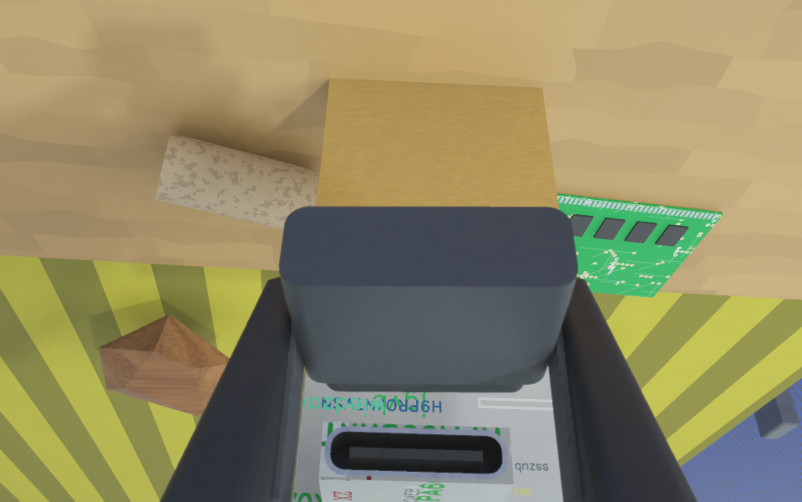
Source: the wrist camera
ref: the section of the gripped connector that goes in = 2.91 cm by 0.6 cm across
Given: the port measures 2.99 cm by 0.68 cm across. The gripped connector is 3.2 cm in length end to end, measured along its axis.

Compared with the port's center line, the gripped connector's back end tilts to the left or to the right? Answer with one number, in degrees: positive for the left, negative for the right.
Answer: 4
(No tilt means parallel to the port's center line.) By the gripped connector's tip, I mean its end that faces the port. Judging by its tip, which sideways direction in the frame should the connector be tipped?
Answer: Left
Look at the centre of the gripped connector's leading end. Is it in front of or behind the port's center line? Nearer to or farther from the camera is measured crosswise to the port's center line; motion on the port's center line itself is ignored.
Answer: behind
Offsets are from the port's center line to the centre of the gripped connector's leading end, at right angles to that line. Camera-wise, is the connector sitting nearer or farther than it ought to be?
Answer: farther
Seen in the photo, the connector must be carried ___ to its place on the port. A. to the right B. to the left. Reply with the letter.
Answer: A
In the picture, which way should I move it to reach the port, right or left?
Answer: right
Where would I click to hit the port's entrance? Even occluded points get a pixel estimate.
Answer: [416, 452]
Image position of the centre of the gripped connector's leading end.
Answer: [424, 373]
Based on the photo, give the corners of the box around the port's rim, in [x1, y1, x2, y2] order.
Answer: [330, 431, 502, 473]
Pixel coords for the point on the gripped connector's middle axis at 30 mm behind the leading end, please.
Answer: [427, 257]
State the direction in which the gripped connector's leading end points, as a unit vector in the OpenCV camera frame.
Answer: [0.02, 0.57, 0.82]
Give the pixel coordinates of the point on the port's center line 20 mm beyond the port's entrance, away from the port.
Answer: [425, 406]
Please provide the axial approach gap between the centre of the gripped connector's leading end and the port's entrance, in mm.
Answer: 26.0 mm
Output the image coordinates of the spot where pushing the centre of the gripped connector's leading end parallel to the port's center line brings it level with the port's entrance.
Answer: [413, 437]
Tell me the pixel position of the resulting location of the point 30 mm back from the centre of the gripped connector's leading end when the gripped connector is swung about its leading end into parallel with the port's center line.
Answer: [444, 258]
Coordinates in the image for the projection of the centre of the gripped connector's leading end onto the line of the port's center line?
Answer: [428, 390]
